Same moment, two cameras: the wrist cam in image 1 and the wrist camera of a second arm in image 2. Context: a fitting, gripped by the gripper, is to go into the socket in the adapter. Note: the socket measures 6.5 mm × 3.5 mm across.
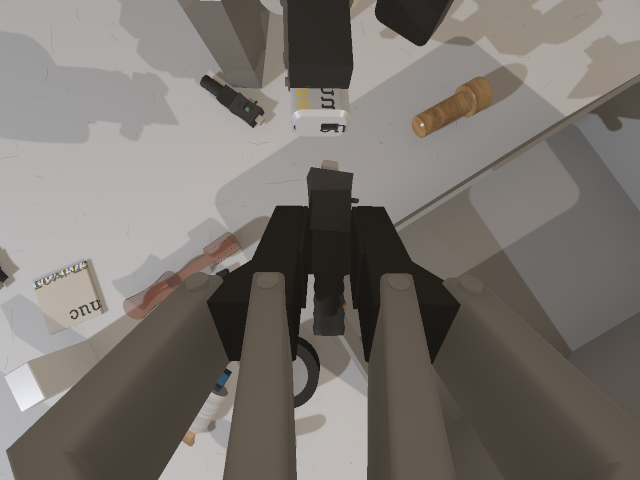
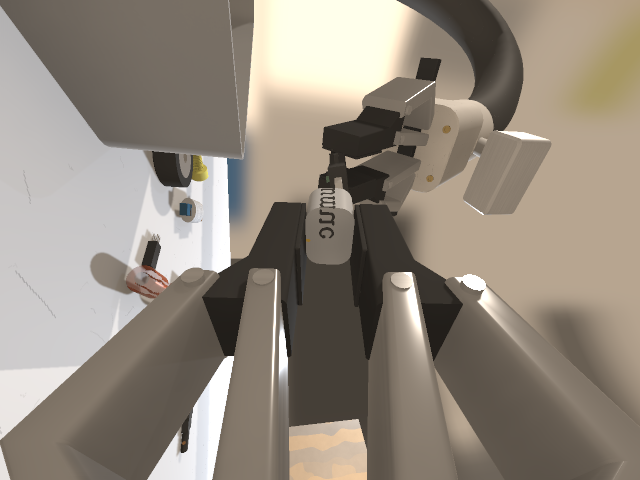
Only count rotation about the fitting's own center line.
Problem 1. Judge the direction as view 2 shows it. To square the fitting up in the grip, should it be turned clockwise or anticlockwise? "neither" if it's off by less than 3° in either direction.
clockwise

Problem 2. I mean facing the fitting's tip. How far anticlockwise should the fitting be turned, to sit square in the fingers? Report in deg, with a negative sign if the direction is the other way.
-15

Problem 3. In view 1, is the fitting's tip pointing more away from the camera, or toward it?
away
